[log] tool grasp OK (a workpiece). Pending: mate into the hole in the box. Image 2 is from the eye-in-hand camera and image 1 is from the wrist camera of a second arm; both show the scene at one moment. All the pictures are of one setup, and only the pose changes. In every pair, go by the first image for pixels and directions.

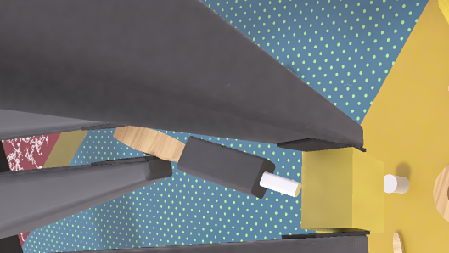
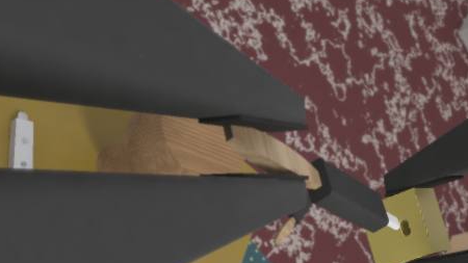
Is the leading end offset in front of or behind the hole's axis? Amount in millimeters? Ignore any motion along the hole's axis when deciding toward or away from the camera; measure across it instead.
behind, 0.3 mm
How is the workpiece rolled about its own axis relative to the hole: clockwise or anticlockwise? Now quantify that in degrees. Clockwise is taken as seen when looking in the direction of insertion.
anticlockwise, 10.3 deg
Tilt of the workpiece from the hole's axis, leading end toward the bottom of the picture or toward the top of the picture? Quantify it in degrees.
down, 18.2 deg

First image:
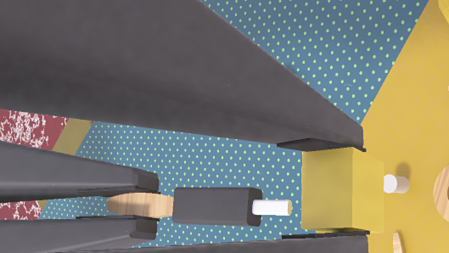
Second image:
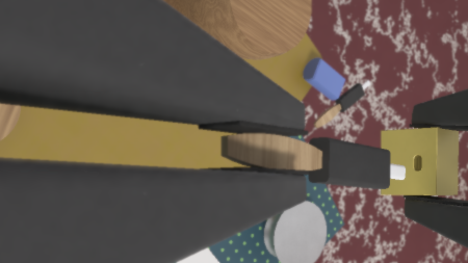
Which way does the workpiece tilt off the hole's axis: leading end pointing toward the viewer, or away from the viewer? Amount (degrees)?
toward, 0.9 deg
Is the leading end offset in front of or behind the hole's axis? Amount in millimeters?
behind, 0.1 mm
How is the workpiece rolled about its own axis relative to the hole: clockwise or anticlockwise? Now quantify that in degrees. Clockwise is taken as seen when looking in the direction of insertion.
anticlockwise, 1.0 deg
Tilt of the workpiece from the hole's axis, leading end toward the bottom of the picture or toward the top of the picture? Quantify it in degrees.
down, 2.8 deg
